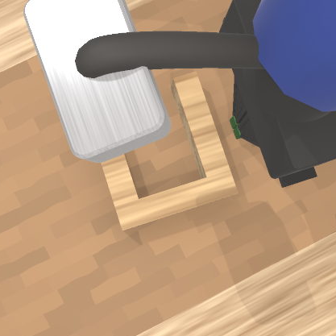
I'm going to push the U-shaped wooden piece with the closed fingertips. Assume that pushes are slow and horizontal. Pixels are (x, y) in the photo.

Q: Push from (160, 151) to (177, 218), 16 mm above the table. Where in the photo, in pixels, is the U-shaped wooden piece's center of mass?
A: (162, 162)

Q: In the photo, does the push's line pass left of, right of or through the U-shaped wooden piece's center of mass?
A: Through it

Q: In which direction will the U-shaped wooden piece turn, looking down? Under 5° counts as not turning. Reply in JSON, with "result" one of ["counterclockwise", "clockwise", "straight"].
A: {"result": "straight"}
